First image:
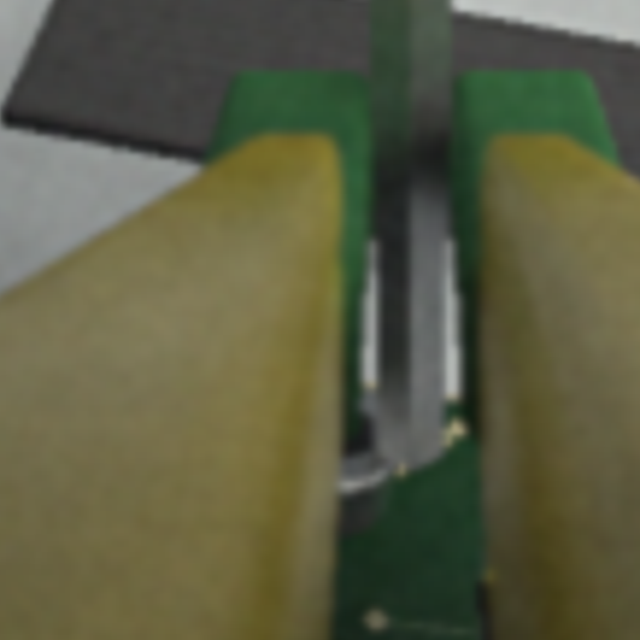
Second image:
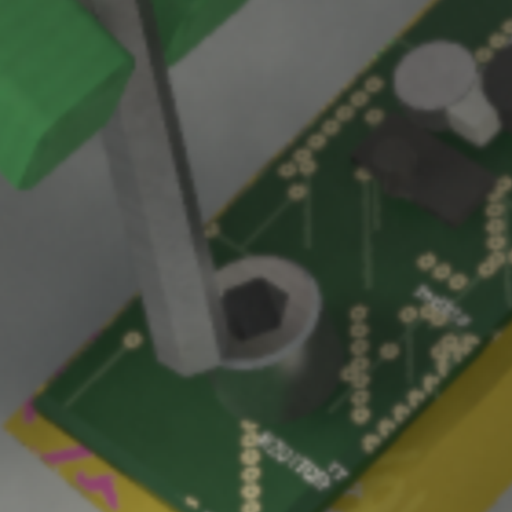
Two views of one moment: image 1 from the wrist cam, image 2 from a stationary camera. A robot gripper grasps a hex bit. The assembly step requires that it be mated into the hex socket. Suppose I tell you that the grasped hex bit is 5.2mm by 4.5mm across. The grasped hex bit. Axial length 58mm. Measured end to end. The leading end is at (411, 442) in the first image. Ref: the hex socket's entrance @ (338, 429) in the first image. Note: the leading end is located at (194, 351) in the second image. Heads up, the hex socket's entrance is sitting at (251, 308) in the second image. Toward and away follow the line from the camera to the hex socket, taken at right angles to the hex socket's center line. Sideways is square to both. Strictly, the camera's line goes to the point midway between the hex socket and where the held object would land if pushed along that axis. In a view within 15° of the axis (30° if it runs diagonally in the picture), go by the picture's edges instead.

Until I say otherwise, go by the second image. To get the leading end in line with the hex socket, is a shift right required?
yes

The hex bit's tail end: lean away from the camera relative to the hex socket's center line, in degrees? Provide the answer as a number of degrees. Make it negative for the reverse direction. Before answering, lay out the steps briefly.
If it were straight, the hex bit would be seen about 39° from end-on
It's seen about 44° from end-on
Its tail end leans 44 - 39 = 5° away from the camera, so its leading end points toward the camera
Answer: 5

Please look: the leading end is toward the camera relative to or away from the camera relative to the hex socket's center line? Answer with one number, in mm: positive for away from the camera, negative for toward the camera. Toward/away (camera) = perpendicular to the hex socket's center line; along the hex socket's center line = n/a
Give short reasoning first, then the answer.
The second image: leading end at (194, 351), hex socket at (251, 308)
The first image: leading end at (411, 442), hex socket at (338, 429)
Let g be the gap along the axis, d the offset away from the second image's camera, and s the offset to the right in the second image
s ≈ -4.8 mm
In the second image it looks -1.1 mm out along the axis: 0.63 g + 0.78 d + 0.01 s = -1.1
In the first image it looks 0.3 mm out along the axis: 0.57 g - 0.78 d + 0.26 s = 0.3
Solving: g = 0.4 mm, d = -1.7 mm
Answer: -1.7

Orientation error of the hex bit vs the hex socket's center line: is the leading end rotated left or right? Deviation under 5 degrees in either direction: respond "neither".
left

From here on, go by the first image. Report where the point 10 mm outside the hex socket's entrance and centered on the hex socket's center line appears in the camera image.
(358, 346)

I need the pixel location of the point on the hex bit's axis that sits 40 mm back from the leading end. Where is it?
(411, 30)

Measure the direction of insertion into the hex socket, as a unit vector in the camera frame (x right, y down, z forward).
[-0.16, 0.71, 0.68]

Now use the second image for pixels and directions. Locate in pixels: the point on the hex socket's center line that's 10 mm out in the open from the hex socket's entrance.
(212, 221)

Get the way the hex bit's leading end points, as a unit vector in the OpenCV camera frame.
[0.08, 0.54, 0.83]

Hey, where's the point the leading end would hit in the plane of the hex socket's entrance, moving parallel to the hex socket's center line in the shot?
(196, 355)

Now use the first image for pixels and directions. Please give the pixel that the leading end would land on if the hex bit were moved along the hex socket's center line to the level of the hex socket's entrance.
(409, 446)
